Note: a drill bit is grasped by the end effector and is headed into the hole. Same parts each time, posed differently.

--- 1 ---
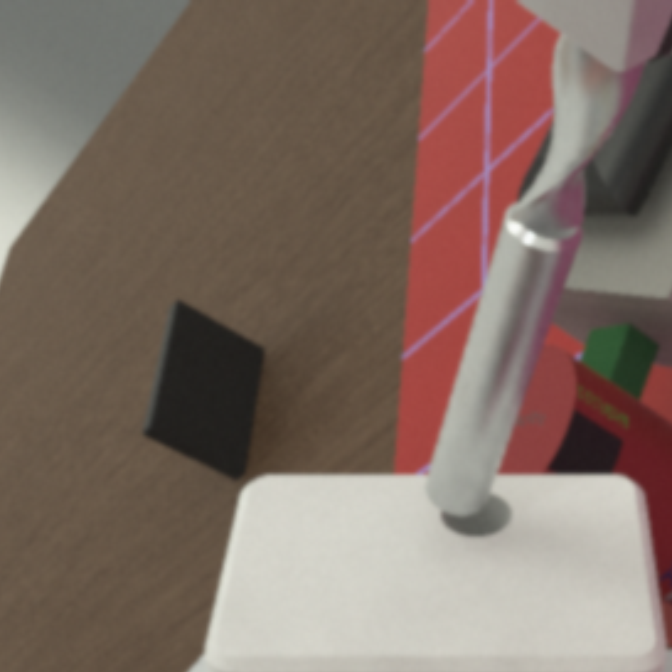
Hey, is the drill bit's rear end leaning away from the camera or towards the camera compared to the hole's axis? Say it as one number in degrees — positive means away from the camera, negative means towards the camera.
-10
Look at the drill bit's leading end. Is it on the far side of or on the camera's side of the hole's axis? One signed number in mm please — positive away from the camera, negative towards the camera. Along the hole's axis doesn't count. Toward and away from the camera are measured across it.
-1

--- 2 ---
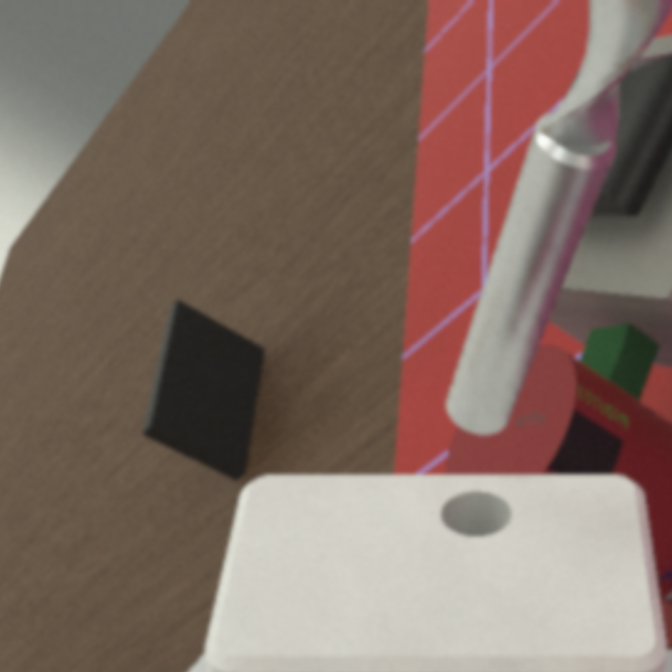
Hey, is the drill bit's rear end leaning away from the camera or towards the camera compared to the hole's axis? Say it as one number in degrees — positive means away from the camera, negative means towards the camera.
-15
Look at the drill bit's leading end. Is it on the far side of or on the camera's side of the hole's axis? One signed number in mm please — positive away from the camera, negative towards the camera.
1

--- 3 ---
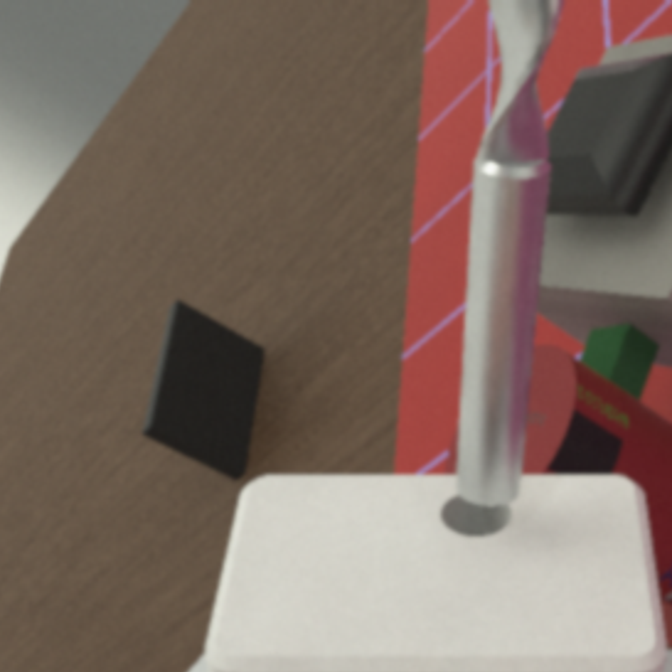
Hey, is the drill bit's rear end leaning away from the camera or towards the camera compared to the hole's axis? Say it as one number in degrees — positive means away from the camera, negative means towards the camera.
5
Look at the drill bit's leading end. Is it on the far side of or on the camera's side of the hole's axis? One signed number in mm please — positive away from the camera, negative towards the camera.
-2

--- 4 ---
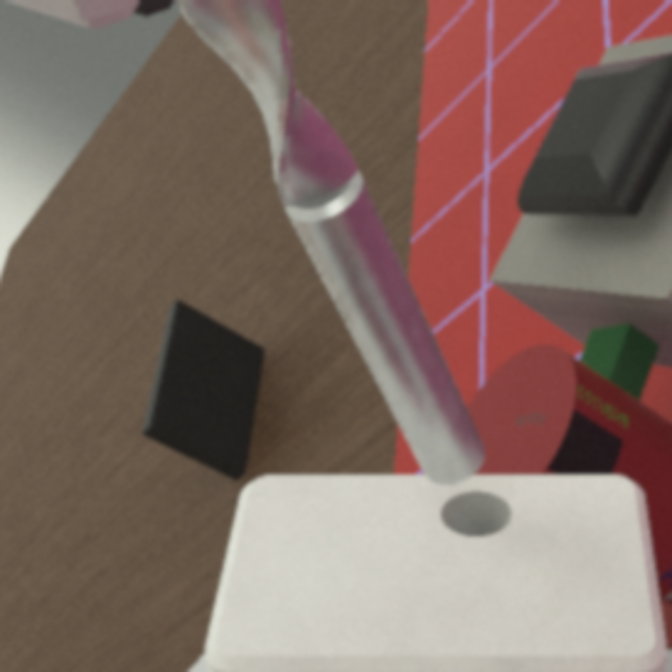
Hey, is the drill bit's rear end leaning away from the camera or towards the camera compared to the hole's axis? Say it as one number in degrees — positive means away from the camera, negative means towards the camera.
-12
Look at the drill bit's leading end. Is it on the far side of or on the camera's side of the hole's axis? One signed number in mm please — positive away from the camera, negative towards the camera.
-2

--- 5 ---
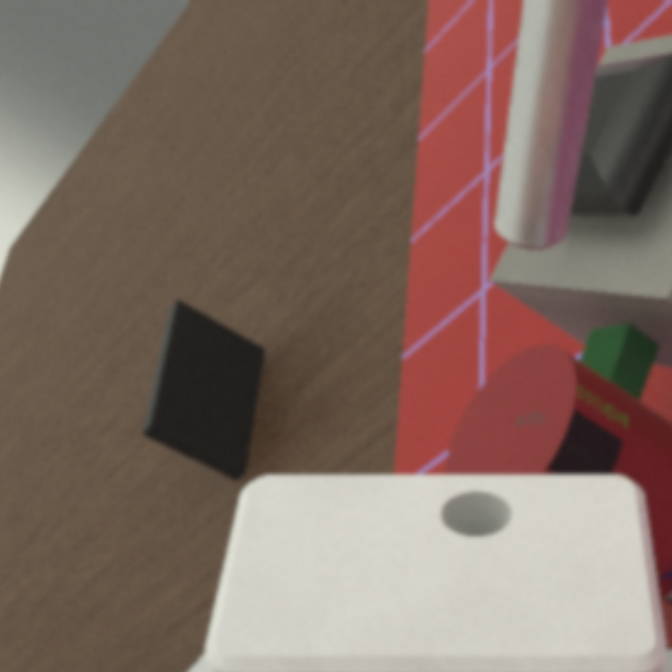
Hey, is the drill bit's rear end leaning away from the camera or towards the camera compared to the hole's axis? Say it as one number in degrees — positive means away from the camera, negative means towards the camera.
-4
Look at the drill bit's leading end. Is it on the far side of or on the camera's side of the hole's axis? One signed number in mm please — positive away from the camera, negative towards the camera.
2

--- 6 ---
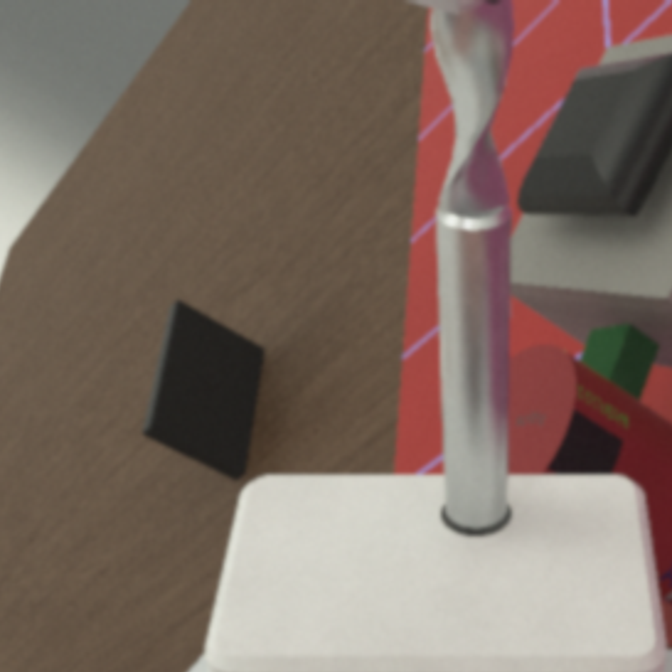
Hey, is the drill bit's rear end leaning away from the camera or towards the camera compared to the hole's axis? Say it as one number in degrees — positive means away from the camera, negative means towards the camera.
0
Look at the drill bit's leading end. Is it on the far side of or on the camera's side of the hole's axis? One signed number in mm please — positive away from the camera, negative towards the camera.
0

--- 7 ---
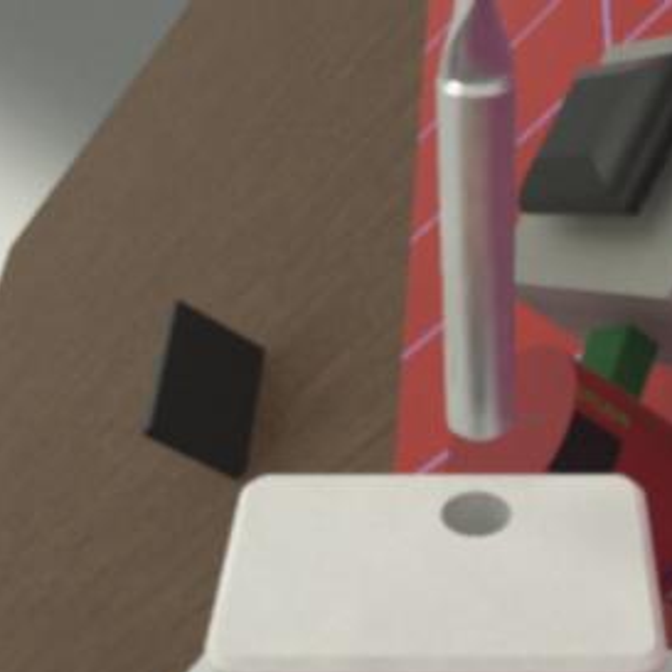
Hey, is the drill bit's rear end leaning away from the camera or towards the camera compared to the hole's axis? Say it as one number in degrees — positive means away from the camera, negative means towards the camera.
0

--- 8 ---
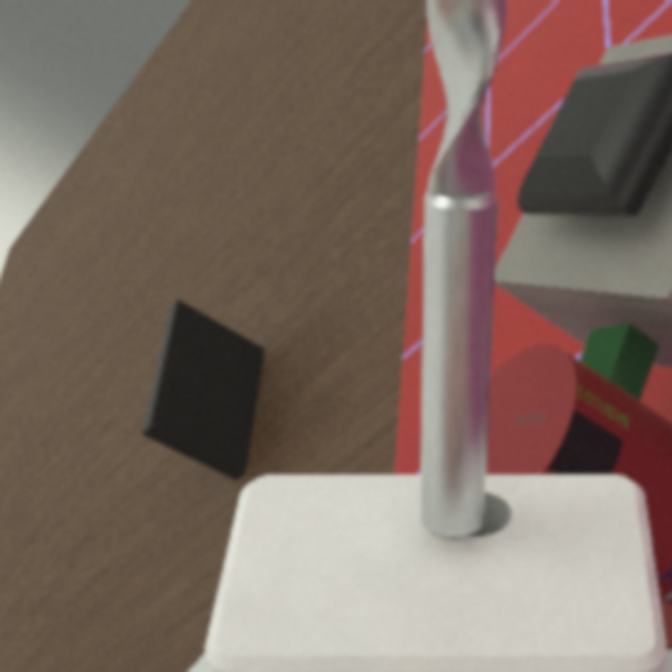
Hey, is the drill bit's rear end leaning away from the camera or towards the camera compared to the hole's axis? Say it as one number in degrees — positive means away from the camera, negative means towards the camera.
9
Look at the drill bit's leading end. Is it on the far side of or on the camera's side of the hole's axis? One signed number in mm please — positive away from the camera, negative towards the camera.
-2
